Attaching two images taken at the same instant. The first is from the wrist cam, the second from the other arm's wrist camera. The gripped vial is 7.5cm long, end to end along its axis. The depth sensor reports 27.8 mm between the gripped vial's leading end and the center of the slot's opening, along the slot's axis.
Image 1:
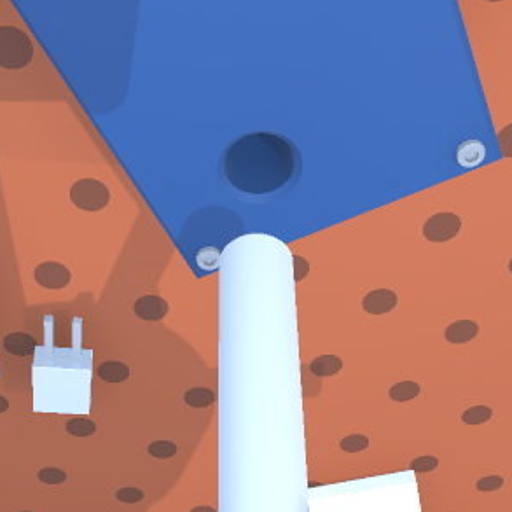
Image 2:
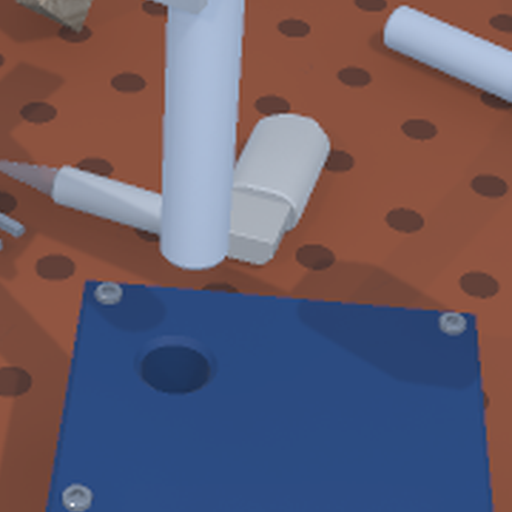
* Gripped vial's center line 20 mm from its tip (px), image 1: [258, 343]

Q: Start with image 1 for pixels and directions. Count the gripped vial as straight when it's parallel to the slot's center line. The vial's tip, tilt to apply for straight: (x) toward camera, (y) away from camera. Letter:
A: y
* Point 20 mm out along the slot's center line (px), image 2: [181, 288]
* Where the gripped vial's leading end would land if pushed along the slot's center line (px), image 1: [246, 165]
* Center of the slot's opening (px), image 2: [175, 364]
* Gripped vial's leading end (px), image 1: [255, 258]
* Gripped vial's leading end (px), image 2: [194, 251]

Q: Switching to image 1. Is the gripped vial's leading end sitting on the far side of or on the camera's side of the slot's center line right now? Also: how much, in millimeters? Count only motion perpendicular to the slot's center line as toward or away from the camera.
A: 1.2 mm to the camera's side

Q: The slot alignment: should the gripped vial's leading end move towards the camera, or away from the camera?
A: Away
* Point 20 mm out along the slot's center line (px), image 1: [267, 233]

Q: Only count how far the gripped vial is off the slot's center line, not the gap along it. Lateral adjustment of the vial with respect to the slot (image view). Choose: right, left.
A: Right

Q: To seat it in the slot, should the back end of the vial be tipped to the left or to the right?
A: right

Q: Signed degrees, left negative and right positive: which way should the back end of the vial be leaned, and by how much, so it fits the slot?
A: +3°
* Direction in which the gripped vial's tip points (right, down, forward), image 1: [0.00, -0.79, 0.61]
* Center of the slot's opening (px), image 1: [259, 168]
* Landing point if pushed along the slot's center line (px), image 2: [185, 358]
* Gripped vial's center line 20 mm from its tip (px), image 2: [198, 161]
